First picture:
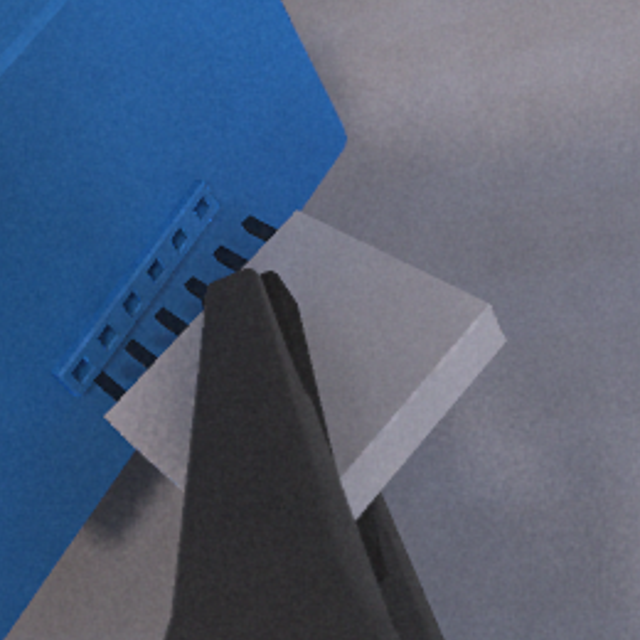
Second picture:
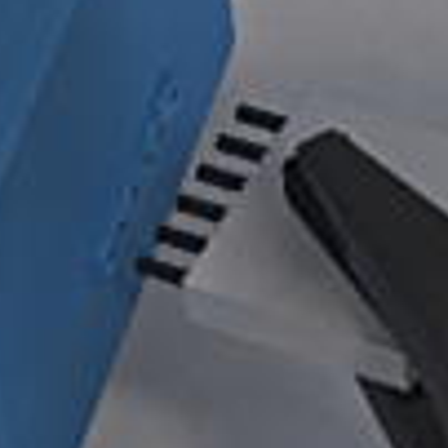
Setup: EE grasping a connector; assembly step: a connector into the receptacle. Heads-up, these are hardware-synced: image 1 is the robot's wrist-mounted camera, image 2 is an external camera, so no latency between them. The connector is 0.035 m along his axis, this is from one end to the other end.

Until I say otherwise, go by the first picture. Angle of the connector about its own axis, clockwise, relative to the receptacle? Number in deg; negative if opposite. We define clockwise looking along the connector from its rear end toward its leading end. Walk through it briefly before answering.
Across its leading end, its midline runs from [96, 383] to [252, 218]
Matched to the receptacle, that would run from [95, 383] to [252, 219]
So it's rolled about 0°
Answer: 0
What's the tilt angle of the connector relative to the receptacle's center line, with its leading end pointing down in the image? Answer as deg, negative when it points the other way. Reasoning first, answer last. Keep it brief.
Leading end at [176, 299]
30 mm back along its center line: [356, 421]
If it were straight, that would be at [391, 376]
The difference has a component of 54.0 px down in the image
At about 10.44 px/mm, that's 54.0 / 10.44 = 5.2 mm
Its rear end leans asin(5.2 / 30) = 10° that way, so its leading end points up in the image
Answer: -10
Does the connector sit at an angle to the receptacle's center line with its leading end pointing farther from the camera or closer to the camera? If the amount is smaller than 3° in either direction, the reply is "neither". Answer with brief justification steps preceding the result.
If it were straight, the connector would be seen about 48° from end-on
It's seen about 44° from end-on
Its rear end leans 48 - 44 = 4° closer to the camera, so its leading end points farther from the camera
Answer: farther
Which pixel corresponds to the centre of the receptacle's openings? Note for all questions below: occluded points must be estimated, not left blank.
[145, 286]
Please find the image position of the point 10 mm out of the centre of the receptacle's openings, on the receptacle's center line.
[204, 308]
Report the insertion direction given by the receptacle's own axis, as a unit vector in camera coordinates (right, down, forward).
[-0.70, -0.20, 0.69]
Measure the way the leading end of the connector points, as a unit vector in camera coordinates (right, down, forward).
[-0.57, -0.33, 0.75]
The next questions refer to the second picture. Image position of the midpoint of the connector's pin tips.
[188, 186]
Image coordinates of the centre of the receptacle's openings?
[143, 178]
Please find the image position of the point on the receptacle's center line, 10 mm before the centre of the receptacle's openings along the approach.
[227, 191]
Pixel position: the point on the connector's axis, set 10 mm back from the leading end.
[267, 210]
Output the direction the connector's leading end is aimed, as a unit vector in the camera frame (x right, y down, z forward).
[-0.91, -0.33, 0.26]
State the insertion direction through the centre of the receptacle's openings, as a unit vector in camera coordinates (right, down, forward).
[-0.97, -0.18, 0.16]
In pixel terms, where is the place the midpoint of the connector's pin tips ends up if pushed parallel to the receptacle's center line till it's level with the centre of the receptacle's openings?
[142, 179]
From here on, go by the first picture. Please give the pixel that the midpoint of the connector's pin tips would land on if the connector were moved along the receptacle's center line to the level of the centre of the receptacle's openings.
[144, 288]
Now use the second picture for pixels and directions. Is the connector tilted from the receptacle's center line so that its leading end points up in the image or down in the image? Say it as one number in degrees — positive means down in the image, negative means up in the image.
-8
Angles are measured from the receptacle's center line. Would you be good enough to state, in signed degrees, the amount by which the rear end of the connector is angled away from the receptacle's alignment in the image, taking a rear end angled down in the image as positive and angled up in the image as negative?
+8°
